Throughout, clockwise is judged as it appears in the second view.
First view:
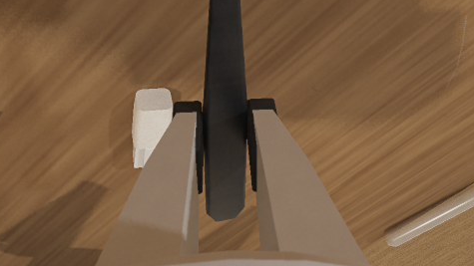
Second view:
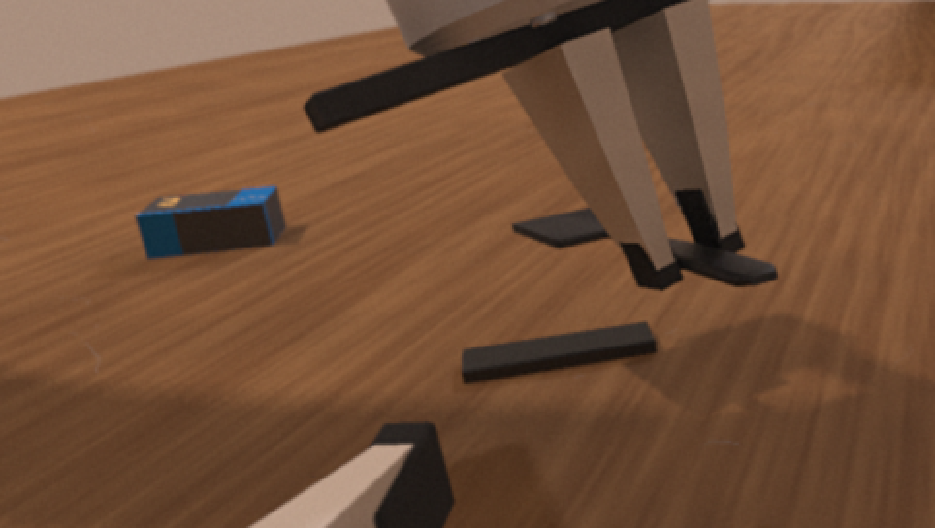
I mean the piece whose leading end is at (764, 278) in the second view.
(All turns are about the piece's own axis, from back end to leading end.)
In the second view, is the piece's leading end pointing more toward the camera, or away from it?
toward
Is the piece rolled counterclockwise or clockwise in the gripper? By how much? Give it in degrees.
clockwise, 12°
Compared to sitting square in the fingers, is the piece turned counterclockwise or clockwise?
clockwise
